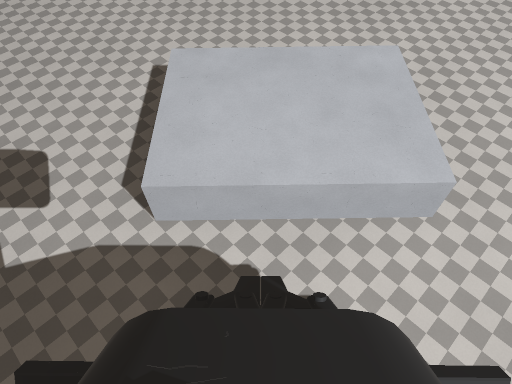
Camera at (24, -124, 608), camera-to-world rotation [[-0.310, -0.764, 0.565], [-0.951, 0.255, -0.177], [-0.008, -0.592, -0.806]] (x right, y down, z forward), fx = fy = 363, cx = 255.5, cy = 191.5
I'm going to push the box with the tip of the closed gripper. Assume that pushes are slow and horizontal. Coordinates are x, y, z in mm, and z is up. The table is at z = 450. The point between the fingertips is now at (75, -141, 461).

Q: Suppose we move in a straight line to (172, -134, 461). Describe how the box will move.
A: It slides, and turns clockwise by about 30° (seen from above).

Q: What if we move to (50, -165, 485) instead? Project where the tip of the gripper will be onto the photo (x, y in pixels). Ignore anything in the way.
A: (351, 318)

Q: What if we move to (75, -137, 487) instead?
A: (249, 274)
